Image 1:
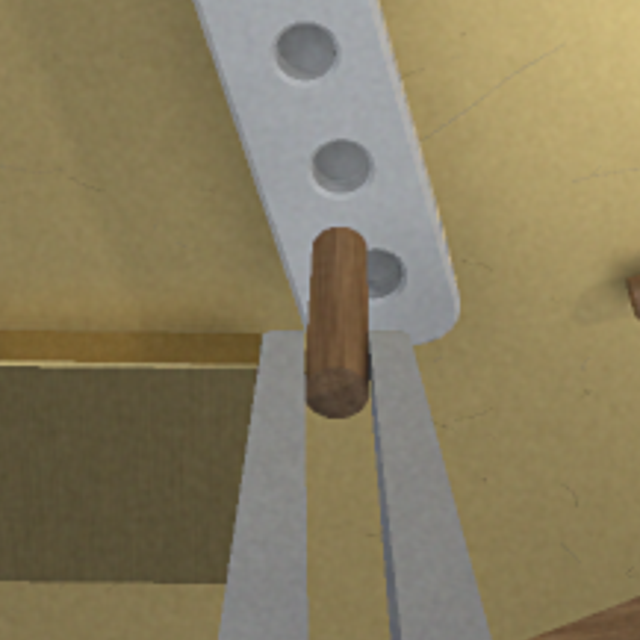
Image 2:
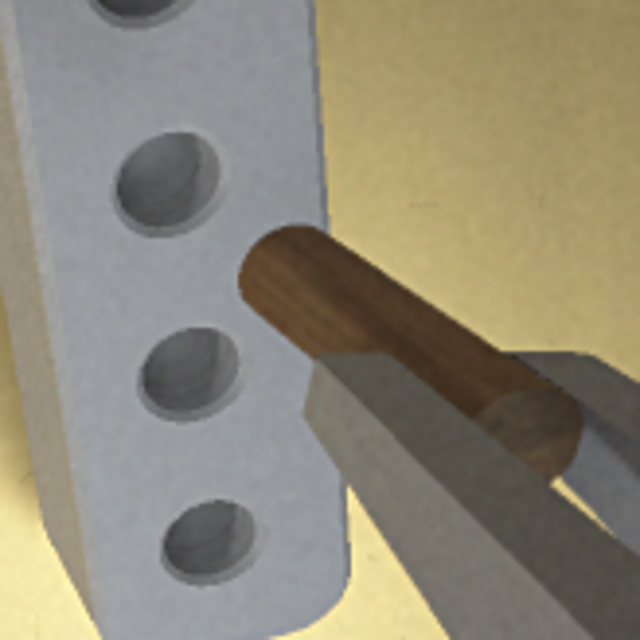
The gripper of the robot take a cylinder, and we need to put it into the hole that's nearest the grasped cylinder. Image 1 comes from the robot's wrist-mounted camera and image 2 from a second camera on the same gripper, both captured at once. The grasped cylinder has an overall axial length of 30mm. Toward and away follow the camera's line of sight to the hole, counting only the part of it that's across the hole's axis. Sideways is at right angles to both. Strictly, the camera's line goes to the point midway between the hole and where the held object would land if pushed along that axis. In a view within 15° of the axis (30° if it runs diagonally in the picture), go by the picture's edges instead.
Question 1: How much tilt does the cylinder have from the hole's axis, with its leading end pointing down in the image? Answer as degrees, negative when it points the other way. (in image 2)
4
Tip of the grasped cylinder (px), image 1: [339, 249]
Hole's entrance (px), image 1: [341, 170]
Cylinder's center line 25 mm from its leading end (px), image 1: [336, 366]
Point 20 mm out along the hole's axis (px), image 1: [345, 234]
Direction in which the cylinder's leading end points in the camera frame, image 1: [0.05, -0.41, 0.91]
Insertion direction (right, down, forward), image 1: [0.00, -0.36, 0.93]
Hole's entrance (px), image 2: [171, 183]
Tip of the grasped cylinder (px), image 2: [287, 271]
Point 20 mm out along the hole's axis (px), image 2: [261, 274]
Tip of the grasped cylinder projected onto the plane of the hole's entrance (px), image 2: [184, 170]
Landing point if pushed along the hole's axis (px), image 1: [335, 176]
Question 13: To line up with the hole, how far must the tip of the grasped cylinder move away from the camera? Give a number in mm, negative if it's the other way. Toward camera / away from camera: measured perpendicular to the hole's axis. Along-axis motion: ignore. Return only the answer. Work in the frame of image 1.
-1.1
